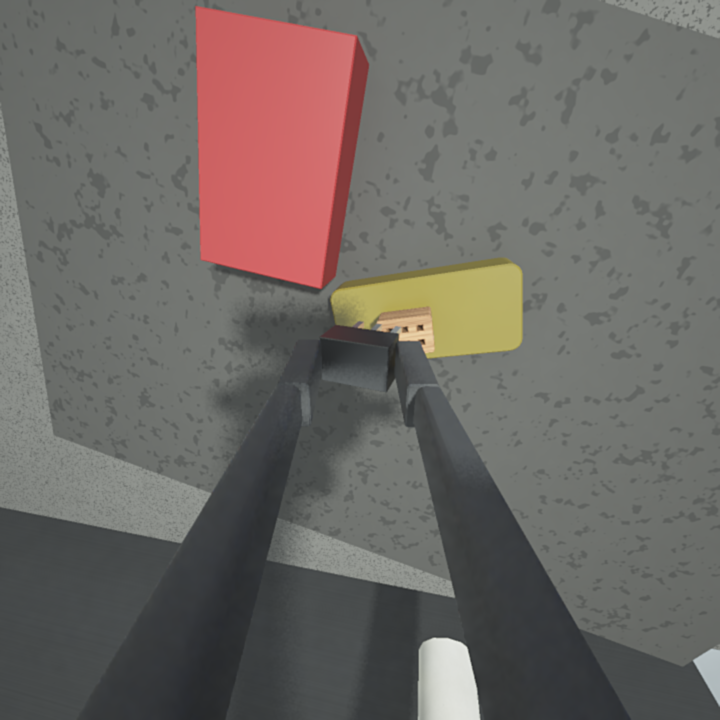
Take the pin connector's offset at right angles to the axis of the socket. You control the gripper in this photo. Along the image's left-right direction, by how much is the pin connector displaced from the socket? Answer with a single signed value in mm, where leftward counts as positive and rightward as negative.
+12.2 mm
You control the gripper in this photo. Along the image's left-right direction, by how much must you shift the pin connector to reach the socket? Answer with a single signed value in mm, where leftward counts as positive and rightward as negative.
-12.2 mm
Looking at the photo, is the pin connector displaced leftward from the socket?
Yes
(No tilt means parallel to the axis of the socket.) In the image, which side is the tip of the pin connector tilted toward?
Right
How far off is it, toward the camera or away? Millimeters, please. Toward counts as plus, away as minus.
+13.0 mm
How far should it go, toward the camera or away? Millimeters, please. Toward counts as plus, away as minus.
-13.0 mm
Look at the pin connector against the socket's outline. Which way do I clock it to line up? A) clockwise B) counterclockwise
B
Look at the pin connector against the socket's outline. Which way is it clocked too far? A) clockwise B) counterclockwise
A
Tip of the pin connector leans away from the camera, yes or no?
No
